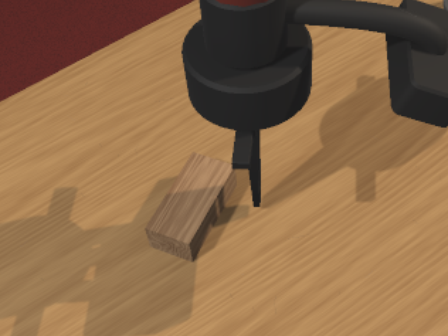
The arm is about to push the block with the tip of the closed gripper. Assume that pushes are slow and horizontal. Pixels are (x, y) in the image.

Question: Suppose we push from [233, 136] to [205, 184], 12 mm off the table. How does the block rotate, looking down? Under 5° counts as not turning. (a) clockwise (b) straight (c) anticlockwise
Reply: b
